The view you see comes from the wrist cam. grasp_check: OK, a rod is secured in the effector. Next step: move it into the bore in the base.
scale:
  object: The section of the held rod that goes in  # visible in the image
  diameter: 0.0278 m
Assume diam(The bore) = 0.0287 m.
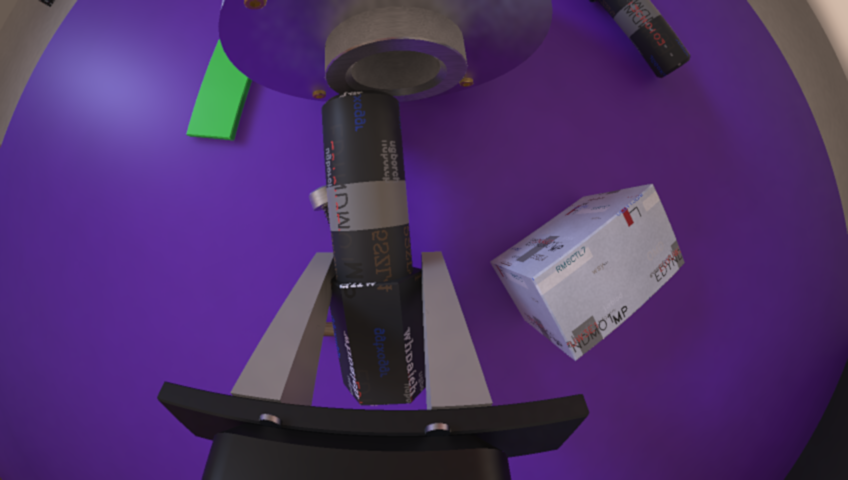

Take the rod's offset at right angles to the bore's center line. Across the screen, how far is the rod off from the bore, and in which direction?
12.7 mm to the left
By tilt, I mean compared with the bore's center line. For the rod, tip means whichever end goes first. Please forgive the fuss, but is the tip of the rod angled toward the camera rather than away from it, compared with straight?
Yes
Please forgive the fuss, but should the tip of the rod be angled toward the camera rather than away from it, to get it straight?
No
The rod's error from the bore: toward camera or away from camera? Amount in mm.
Away from camera, 13.7 mm.
